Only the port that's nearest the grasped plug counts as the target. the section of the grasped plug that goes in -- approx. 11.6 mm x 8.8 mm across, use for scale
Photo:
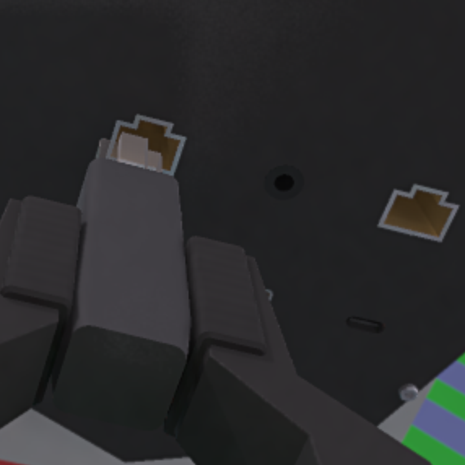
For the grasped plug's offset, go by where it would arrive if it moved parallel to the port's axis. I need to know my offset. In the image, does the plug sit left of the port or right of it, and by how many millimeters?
Left of it, 3.6 mm
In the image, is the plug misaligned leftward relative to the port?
Yes
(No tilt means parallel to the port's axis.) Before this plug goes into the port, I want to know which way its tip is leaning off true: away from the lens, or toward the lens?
Away from the lens
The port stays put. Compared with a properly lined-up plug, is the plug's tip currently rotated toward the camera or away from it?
The tip is rotated 3° away from the camera.
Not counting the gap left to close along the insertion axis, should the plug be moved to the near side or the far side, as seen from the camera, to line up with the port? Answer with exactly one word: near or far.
far
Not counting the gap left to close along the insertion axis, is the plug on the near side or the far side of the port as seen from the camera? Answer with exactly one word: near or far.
near
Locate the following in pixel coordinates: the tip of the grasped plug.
(126, 160)
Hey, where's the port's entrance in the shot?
(145, 148)
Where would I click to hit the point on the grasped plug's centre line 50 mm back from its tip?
(120, 346)
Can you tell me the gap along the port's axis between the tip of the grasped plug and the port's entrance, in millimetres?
6.7 mm
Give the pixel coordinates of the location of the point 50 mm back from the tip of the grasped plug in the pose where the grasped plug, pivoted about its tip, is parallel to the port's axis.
(123, 360)
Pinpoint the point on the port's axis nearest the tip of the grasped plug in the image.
(145, 166)
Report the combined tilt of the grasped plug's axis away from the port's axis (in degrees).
3°
